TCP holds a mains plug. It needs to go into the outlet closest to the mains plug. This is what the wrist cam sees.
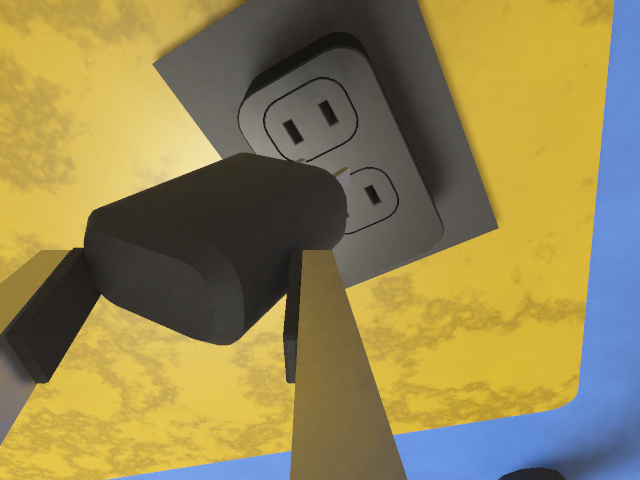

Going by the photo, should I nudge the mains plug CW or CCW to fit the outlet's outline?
Nudge it 29° CCW.
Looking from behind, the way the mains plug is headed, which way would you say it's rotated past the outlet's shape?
Clockwise.
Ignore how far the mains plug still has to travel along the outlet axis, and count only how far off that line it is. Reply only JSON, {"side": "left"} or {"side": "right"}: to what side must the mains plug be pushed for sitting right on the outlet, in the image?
{"side": "left"}
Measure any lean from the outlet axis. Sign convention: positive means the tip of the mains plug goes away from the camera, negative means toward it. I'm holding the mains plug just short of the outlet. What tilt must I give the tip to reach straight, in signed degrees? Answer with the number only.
-8
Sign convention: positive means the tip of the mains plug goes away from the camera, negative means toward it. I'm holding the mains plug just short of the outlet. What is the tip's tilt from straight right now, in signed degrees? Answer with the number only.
8
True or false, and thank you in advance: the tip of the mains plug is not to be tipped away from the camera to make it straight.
True
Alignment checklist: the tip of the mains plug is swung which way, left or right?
right
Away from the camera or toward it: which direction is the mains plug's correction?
Toward the camera.
